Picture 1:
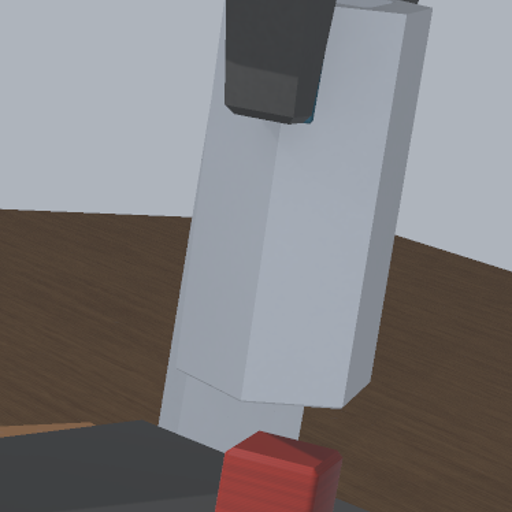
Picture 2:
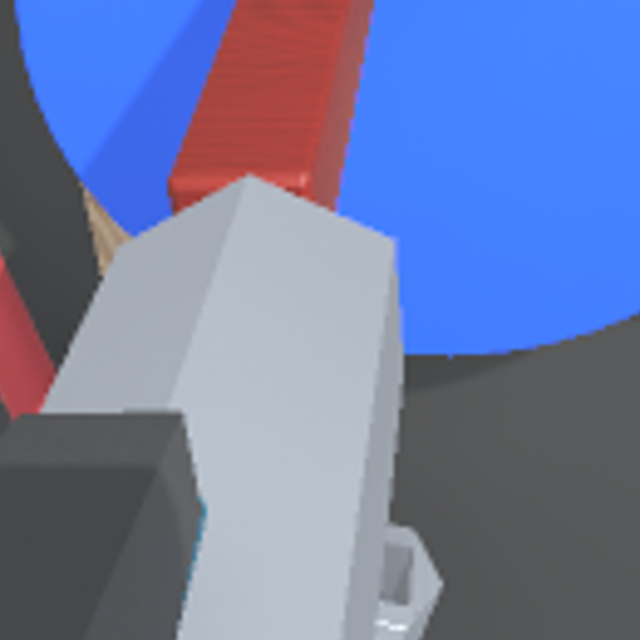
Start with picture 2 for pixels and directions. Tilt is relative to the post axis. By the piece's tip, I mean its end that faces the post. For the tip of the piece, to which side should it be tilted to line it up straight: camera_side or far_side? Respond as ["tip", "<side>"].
["tip", "camera_side"]
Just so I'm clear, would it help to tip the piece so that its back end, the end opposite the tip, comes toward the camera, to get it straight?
No
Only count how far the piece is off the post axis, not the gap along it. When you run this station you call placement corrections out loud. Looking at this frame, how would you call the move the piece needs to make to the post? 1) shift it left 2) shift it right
1
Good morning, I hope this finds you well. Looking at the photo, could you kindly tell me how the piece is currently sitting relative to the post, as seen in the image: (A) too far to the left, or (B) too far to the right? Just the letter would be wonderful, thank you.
B
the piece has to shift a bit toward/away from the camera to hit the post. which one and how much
away, 1.1 mm
